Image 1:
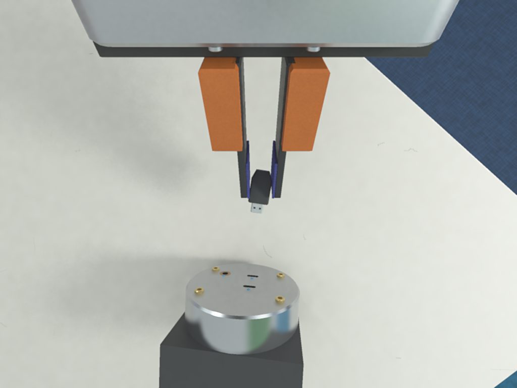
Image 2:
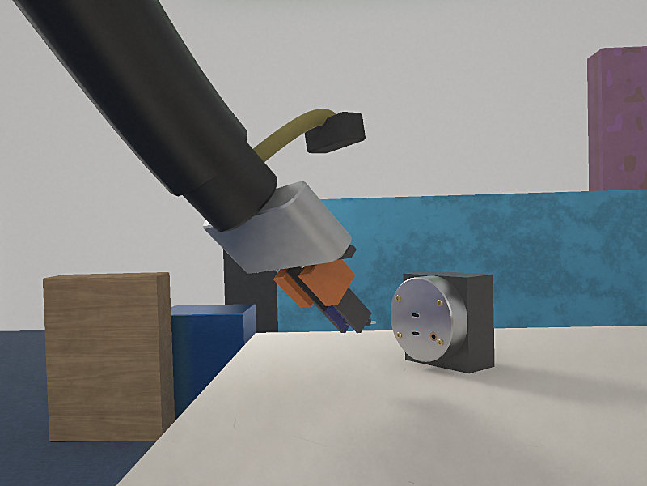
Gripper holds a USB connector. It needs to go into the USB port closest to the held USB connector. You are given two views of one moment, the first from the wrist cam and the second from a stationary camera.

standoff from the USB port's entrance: 50.3 mm
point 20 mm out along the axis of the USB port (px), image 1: (250, 257)
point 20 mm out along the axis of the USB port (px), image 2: (400, 317)
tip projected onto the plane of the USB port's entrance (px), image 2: (413, 315)
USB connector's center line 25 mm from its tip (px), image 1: (262, 175)
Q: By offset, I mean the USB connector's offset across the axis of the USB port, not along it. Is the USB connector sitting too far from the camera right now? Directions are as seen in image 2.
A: Yes
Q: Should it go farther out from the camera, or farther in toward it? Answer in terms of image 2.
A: Farther in toward the camera, 2.4 mm.
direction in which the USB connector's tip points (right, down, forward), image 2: [0.85, 0.12, 0.52]
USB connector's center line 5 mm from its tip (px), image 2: (368, 322)
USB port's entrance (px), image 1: (249, 286)
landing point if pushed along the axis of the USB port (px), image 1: (252, 286)
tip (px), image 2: (373, 322)
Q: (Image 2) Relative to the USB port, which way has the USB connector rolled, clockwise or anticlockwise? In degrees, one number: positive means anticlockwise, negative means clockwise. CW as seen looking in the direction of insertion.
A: 7
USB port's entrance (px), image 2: (415, 315)
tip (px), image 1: (256, 212)
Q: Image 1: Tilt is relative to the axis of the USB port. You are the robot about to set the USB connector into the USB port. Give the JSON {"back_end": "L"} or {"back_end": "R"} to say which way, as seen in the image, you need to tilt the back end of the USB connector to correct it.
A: {"back_end": "L"}
